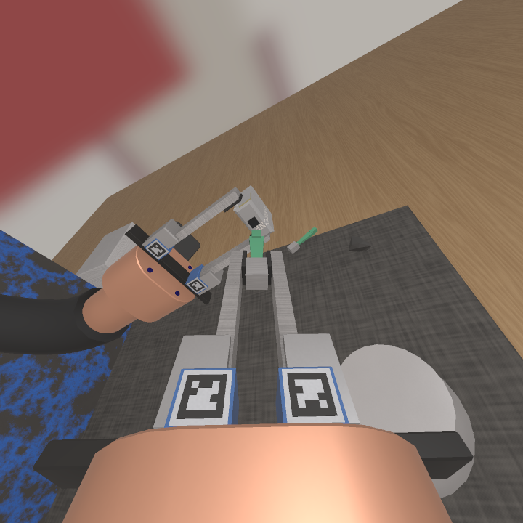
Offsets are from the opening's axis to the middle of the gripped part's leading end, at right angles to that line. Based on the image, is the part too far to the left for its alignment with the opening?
No
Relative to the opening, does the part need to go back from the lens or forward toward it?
Forward toward the lens, 5.9 mm.
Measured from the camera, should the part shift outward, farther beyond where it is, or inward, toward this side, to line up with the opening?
Inward
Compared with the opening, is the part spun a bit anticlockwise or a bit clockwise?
clockwise
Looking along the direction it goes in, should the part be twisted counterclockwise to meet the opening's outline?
Yes.
